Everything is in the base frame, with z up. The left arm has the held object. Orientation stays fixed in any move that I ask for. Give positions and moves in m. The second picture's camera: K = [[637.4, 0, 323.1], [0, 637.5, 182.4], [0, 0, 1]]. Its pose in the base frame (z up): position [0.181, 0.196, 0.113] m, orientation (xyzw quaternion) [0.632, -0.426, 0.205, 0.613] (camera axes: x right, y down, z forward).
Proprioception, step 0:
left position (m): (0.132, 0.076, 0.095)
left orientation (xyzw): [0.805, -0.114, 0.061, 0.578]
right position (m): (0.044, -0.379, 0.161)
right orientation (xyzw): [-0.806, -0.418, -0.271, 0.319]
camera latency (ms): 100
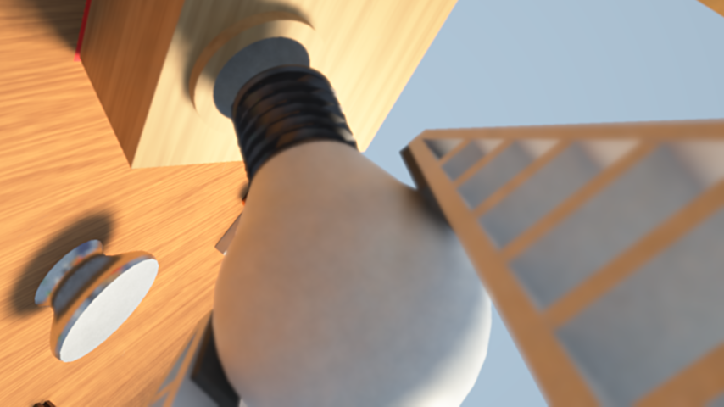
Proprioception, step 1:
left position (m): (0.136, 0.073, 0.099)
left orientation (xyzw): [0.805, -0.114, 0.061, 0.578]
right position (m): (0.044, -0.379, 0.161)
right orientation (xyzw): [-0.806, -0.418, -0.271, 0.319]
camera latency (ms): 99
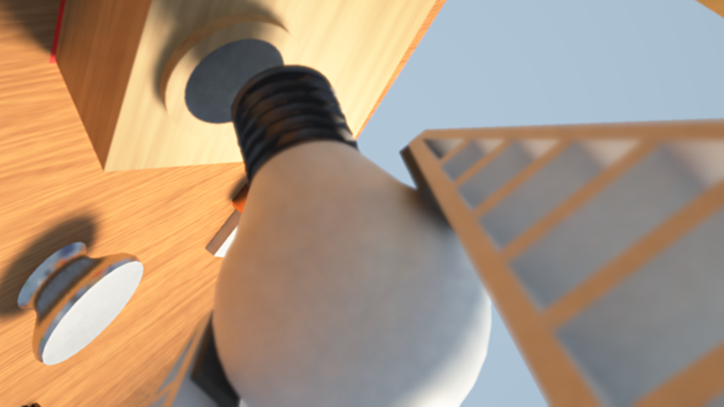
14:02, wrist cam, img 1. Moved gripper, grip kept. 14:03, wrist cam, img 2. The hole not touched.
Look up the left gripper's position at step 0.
(0.132, 0.076, 0.095)
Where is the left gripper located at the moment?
(0.136, 0.073, 0.099)
